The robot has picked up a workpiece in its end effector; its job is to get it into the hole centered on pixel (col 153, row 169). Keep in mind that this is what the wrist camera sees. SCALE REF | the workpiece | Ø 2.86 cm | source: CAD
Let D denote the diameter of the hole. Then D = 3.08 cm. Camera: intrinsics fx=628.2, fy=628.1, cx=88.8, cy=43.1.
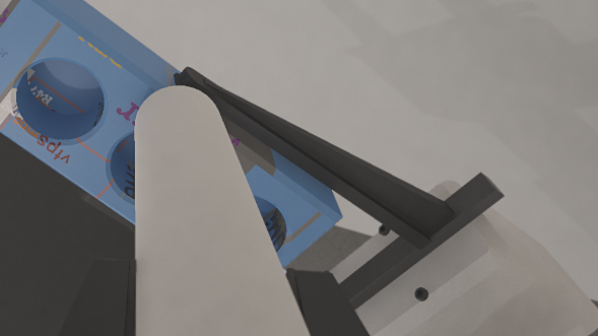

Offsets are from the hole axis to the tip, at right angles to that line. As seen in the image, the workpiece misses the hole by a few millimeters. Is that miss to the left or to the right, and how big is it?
To the right, 8.2 mm
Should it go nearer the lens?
No
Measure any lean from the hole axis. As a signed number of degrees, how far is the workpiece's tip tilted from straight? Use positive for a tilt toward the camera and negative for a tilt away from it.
-9°
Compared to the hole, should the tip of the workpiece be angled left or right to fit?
Right.
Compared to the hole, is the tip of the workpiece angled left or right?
Left.
